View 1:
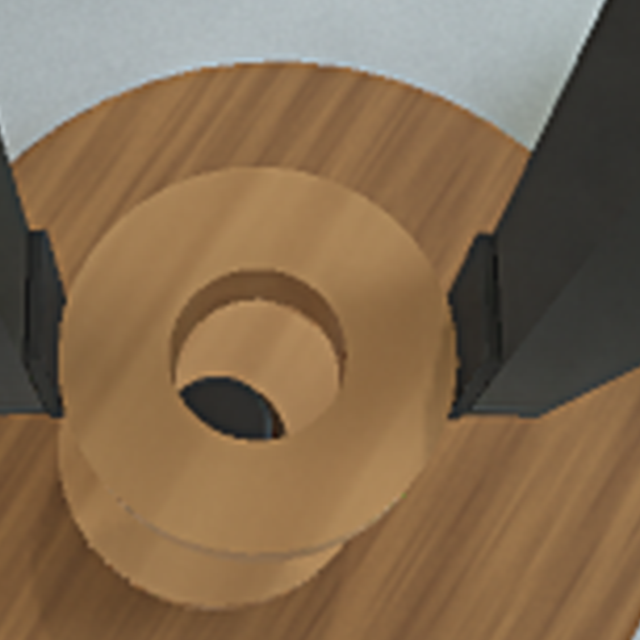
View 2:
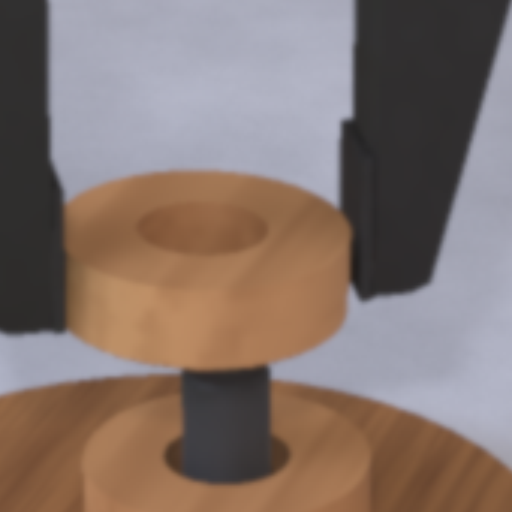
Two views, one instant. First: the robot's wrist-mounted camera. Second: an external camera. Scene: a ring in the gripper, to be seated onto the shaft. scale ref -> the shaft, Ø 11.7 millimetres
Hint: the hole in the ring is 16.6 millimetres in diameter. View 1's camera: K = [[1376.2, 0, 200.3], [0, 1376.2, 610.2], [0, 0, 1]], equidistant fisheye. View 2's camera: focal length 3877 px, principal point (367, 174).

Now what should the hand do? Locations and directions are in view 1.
Tilt the ring's tail end 2 deg to the right, pivoting on its bottom. Shift the ring 0.0039 m to the left and 0.0029 m toward the bottom of the picture. Then slide it straight on.
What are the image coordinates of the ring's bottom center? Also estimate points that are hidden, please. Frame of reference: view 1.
(257, 378)
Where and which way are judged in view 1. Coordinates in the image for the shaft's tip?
(218, 426)
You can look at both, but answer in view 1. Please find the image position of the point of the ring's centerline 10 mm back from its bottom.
(257, 355)
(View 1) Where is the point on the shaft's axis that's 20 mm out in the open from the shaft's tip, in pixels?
(220, 386)
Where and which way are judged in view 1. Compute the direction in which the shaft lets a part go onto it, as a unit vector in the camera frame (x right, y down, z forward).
[0.00, 0.05, 1.00]
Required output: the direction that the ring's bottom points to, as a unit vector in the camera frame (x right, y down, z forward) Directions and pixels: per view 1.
[0.04, 0.05, 1.00]
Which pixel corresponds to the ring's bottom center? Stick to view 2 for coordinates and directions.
(200, 306)
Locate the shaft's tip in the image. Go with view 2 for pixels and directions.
(226, 367)
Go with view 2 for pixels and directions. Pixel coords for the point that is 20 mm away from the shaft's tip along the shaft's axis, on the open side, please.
(224, 226)
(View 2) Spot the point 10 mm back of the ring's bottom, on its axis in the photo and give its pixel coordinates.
(202, 234)
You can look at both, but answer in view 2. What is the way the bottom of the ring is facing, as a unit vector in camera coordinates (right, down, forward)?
[-0.04, 0.92, 0.39]
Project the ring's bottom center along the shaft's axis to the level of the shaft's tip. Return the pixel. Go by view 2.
(201, 380)
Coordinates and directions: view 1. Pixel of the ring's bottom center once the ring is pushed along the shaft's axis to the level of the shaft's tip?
(253, 400)
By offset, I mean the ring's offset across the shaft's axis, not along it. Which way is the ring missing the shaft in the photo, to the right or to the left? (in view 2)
It's missing it to the left.
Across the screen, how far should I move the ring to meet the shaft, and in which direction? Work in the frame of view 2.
3.2 mm to the right
